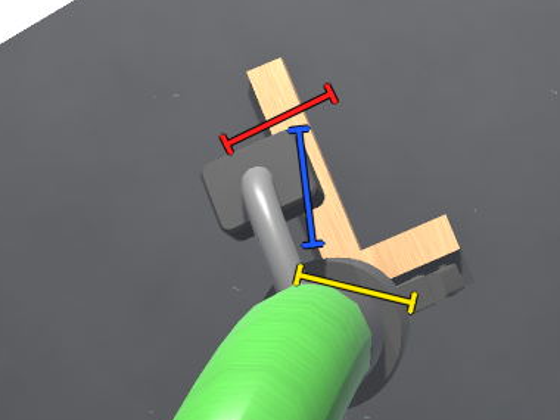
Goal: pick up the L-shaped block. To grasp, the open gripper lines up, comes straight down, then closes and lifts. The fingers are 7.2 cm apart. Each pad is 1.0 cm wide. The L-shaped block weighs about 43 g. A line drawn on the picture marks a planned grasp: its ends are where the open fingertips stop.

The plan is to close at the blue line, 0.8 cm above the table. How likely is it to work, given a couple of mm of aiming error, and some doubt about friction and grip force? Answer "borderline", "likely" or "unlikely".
unlikely
